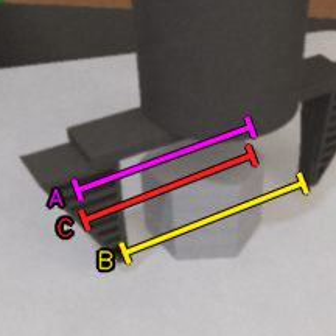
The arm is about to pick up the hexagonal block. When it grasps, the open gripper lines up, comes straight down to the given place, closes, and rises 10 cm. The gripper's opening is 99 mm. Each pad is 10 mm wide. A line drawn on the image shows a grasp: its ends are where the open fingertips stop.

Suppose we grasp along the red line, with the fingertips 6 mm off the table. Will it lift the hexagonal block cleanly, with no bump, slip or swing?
No
